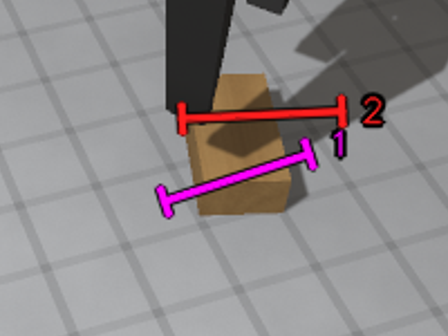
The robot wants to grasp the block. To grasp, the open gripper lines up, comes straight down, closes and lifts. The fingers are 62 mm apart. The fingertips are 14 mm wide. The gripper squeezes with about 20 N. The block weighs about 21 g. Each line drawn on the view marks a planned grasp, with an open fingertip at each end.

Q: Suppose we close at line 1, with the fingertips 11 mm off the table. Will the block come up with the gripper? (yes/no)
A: yes
